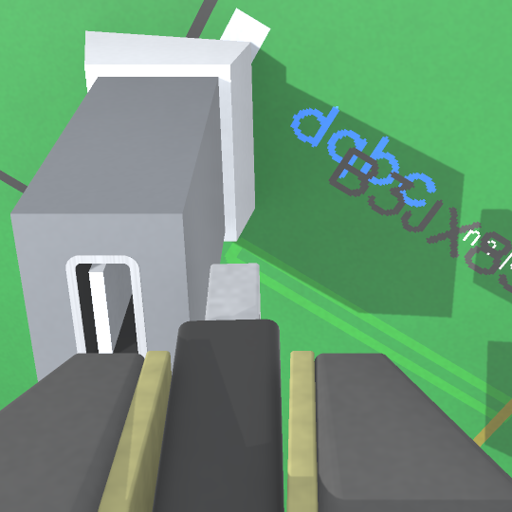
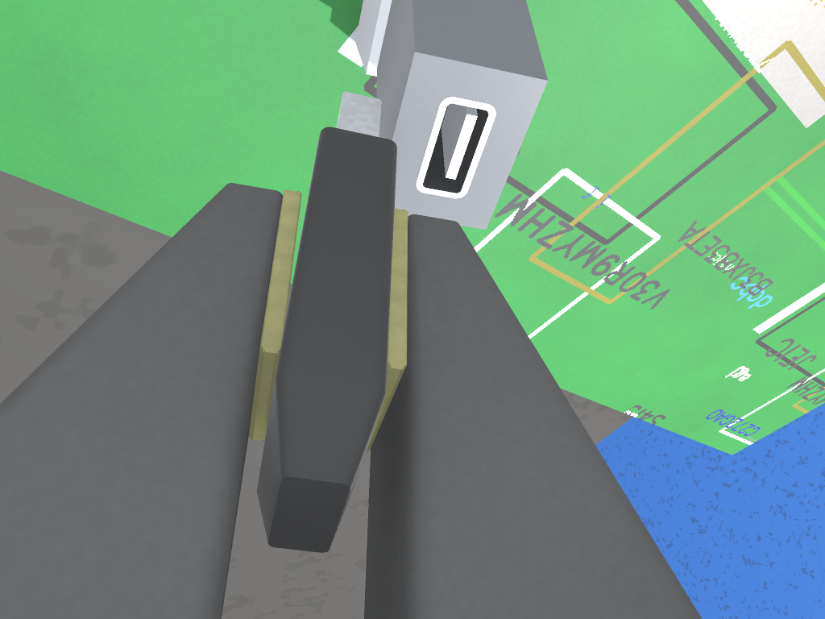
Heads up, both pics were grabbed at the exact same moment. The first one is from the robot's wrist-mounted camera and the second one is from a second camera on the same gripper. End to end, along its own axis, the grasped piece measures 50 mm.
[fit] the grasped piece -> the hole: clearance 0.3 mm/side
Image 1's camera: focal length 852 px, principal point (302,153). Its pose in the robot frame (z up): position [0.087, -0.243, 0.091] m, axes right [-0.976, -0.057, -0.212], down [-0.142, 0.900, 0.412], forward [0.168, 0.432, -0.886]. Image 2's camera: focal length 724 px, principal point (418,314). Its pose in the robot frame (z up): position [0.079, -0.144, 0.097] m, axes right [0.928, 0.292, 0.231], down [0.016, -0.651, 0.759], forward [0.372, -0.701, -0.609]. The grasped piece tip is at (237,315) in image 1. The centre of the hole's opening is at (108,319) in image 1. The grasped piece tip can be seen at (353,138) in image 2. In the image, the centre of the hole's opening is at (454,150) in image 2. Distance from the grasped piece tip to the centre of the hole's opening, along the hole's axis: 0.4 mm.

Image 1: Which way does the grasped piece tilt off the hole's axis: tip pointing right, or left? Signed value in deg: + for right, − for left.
-3
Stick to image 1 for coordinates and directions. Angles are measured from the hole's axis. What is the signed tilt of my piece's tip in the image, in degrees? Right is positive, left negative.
-3°
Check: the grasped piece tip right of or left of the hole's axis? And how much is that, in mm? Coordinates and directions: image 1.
right, 12 mm
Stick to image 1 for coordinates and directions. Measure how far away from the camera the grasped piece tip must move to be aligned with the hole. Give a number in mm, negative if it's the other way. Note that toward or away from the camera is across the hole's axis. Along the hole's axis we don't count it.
4
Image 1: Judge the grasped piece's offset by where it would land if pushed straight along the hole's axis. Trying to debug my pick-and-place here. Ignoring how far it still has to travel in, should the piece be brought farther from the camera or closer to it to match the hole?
Farther
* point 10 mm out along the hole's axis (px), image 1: (84,389)
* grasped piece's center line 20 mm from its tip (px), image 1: (229,479)
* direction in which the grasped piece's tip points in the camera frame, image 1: [-0.04, -0.44, 0.90]
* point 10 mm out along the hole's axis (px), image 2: (459,203)
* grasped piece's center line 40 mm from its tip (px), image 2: (319,411)
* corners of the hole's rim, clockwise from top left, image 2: (448,102), (489,110), (459,193), (421,186)
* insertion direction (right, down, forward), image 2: [-0.03, -0.75, 0.67]
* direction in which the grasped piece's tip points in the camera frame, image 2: [0.01, -0.73, 0.69]
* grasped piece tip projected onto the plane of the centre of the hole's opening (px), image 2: (353,136)
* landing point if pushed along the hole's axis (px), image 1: (237,312)
